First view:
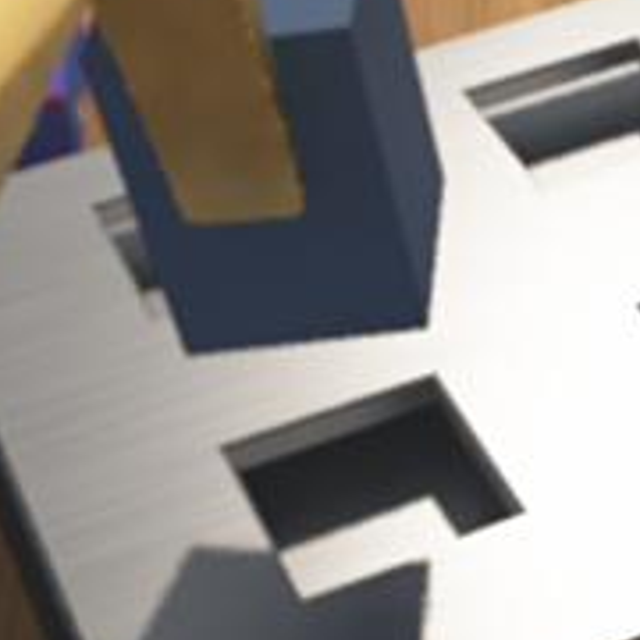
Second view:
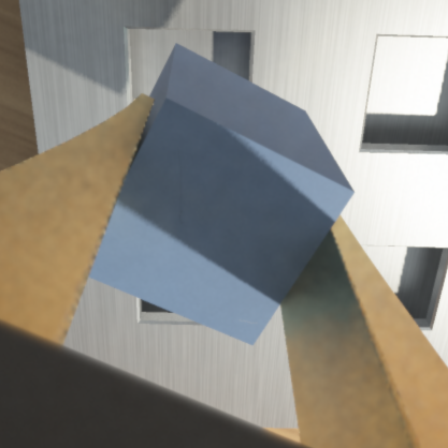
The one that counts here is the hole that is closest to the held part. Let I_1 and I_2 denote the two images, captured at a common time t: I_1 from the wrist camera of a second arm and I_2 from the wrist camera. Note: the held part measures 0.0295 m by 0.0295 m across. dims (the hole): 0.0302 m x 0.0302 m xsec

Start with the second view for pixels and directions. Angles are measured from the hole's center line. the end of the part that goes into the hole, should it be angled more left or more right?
right
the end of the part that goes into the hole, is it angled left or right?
left
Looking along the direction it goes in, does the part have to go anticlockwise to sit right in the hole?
Yes
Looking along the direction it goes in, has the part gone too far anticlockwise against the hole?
No
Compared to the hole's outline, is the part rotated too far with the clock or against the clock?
with
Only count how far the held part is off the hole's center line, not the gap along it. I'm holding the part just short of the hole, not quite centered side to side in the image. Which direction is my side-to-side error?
Rightward.
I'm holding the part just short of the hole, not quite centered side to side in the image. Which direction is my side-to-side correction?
Leftward.
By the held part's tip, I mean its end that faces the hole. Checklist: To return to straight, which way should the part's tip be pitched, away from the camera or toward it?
The tip should be pitched 6° toward the camera.
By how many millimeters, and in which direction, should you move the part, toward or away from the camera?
1 mm away from the camera
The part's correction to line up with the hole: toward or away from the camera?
Away
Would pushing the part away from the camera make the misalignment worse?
No
